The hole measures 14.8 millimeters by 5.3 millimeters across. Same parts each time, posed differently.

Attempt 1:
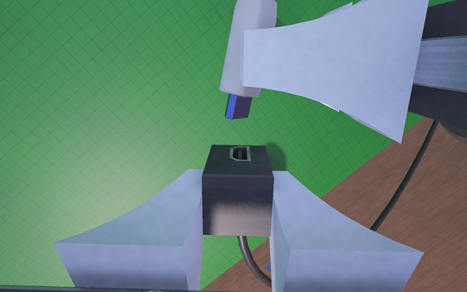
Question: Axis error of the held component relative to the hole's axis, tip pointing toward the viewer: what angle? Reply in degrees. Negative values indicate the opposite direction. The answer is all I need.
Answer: 3
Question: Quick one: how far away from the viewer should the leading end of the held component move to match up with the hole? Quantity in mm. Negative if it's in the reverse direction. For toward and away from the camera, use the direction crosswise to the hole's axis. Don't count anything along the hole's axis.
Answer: -6
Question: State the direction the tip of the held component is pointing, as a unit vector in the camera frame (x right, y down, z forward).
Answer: [-0.20, 0.95, 0.24]
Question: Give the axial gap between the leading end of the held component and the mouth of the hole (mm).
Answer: 13 mm

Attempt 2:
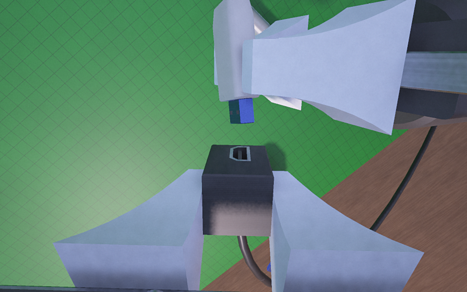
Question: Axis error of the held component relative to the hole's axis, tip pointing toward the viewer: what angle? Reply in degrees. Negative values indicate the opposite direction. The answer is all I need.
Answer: 10
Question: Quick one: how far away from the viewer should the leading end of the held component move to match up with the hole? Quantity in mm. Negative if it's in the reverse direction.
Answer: -4
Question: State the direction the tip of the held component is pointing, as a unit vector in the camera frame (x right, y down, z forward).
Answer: [0.09, 0.99, 0.12]
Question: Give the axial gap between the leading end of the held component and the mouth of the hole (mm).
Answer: 11 mm

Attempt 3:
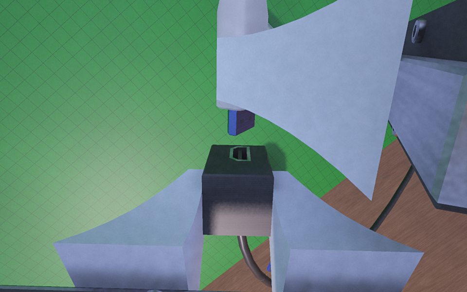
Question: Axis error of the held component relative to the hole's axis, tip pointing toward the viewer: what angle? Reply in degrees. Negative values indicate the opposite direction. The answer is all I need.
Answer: -2
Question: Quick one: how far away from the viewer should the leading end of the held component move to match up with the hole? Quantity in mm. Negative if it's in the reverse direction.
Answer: 5
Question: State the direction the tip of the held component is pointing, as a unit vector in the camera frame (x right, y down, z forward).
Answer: [-0.03, 0.94, 0.33]
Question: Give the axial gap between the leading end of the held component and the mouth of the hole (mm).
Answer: 10 mm

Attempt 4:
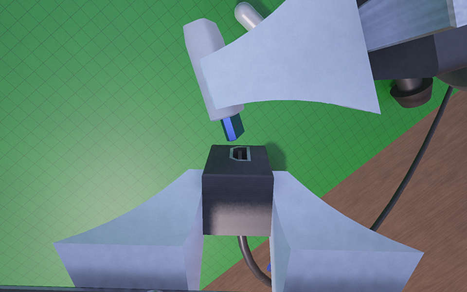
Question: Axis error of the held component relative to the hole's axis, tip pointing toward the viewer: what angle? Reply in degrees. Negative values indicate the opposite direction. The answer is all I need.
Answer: 6
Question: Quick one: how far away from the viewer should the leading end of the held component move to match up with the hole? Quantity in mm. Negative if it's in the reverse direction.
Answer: -5
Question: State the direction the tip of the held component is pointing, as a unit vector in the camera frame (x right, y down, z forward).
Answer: [0.30, 0.94, 0.18]
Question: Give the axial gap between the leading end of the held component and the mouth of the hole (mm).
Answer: 5 mm

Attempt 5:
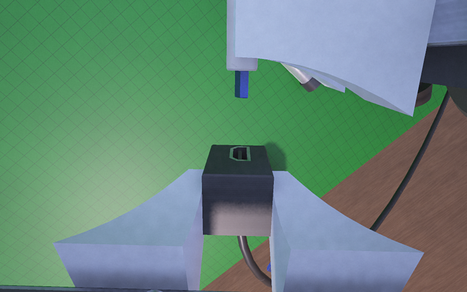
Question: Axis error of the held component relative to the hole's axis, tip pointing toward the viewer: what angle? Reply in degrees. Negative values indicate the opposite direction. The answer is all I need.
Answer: 0
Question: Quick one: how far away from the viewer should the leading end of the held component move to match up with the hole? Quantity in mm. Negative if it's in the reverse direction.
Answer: 0
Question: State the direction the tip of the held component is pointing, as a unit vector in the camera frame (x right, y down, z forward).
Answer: [-0.01, 0.95, 0.30]
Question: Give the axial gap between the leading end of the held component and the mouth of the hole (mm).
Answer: 22 mm

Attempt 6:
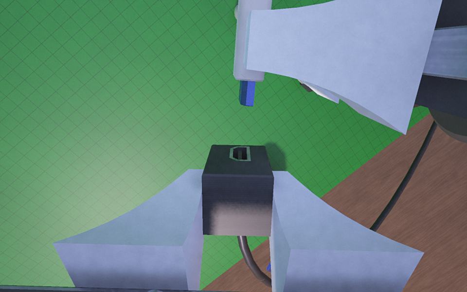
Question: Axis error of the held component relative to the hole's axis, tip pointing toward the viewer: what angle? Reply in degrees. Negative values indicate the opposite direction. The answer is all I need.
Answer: -1
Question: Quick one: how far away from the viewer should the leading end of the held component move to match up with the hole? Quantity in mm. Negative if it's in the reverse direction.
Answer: -5
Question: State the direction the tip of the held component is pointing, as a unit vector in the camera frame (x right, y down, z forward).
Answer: [-0.07, 0.95, 0.31]
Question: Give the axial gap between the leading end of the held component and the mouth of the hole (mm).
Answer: 18 mm

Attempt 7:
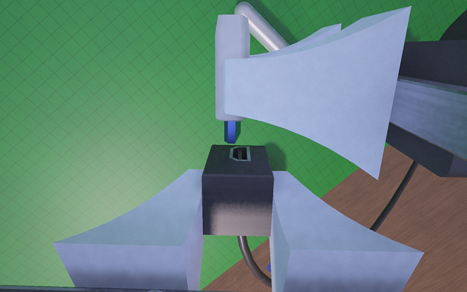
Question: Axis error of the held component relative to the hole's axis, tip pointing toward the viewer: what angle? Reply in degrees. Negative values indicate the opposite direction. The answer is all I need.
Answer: -1
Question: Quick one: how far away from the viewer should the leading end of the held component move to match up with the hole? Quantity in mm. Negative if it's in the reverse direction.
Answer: -5
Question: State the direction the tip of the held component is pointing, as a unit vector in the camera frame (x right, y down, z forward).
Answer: [-0.01, 0.95, 0.32]
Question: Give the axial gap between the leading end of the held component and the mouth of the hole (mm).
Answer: 4 mm

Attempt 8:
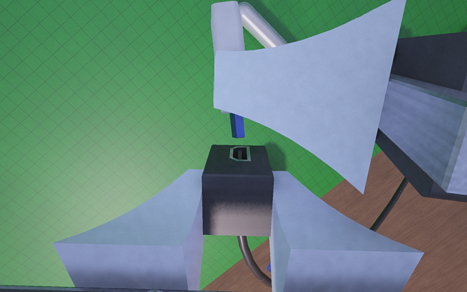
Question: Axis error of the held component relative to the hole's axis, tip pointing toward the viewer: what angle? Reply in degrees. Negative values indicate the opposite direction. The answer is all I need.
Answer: 6
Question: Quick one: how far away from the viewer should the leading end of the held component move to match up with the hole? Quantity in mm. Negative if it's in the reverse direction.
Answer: 1
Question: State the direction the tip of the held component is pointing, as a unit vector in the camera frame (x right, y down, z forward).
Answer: [0.11, 0.98, 0.19]
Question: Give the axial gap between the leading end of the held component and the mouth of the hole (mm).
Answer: 8 mm
